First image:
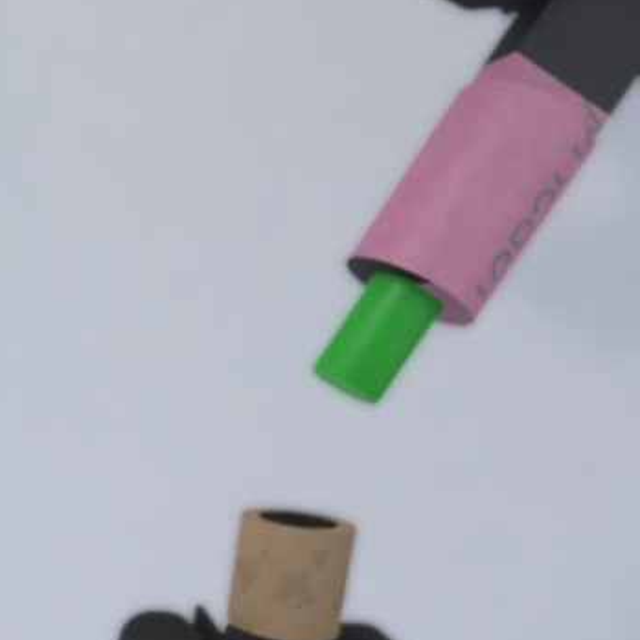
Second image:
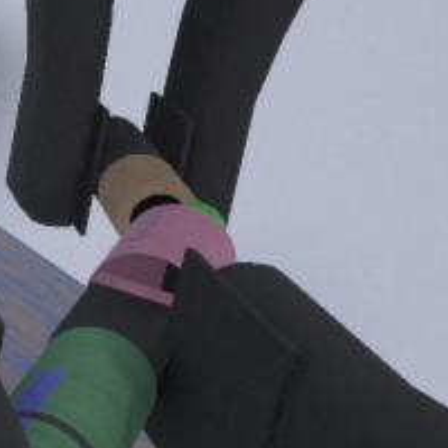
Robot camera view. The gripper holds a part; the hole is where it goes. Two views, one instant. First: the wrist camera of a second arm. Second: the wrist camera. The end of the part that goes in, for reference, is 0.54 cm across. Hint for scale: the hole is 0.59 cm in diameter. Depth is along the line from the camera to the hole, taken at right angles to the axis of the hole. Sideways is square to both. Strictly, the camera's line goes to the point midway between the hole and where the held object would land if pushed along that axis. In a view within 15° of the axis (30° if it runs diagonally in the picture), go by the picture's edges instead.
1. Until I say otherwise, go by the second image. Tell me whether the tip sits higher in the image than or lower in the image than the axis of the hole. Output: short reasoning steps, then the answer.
Tip at [196, 227], hole at [158, 219]
Gap along the axis ≈ 11.0 mm
Pushed straight in, it lands at [165, 187]
Its miss has a component of 33.3 px toward the top of the picture
Scale that way ≈ 8.71 px/mm
Offset = 33.3 / 8.71 = 3.8 mm
Final answer: higher
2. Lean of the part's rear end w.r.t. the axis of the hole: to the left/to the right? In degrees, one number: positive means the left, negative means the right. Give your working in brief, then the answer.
Tip at [196, 227]
30 mm back along its center line: [116, 350]
If it were straight, that would be at [319, 385]
The difference has a component of 189.7 px to the left
At about 13.87 px/mm, that's 189.7 / 13.87 = 13.7 mm
Its rear end leans asin(13.7 / 30) = 27° that way, so its tip points to the right
Final answer: 27
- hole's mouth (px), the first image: [298, 519]
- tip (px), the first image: [343, 387]
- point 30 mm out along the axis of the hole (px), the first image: [363, 120]
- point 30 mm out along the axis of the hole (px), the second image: [255, 357]
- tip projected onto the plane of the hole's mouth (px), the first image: [318, 531]
